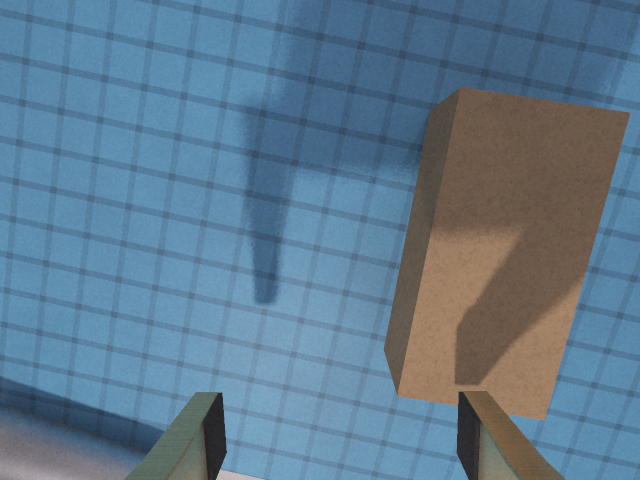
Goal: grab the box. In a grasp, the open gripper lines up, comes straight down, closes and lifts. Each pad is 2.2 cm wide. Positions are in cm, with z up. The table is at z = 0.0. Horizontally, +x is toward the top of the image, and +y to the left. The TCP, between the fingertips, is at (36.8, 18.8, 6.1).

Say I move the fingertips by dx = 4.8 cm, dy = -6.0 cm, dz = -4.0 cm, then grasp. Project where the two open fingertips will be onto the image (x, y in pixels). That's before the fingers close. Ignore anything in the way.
(393, 255) and (582, 251)

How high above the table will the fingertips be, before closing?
2.1 cm

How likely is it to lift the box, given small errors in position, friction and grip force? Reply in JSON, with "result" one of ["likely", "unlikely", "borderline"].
{"result": "likely"}
